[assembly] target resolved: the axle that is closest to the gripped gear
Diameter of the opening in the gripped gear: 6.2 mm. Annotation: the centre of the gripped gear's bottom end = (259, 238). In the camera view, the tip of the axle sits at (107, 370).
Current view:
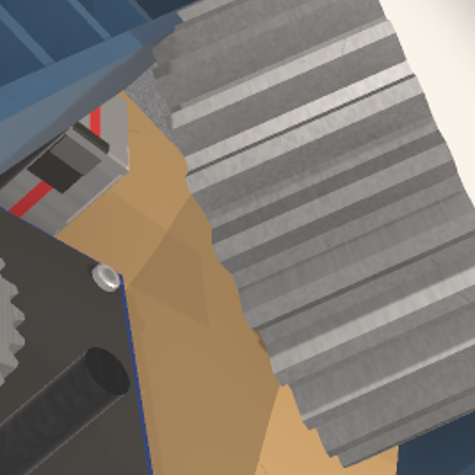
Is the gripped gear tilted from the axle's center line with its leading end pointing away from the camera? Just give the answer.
No
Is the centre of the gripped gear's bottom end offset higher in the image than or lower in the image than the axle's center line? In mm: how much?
0 mm
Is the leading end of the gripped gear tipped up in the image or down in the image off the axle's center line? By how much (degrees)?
Up, 16°
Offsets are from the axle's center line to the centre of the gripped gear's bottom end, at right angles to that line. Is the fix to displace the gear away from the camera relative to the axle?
No
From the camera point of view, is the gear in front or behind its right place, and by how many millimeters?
Behind, 3 mm
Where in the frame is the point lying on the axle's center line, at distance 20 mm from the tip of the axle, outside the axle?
(259, 244)
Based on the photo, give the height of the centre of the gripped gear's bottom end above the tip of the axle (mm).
19 mm
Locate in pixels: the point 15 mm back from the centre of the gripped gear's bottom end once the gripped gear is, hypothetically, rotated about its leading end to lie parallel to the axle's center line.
(377, 140)
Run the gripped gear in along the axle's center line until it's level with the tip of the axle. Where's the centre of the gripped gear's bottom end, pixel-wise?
(116, 358)
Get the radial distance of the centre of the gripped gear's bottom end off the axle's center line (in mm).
3 mm
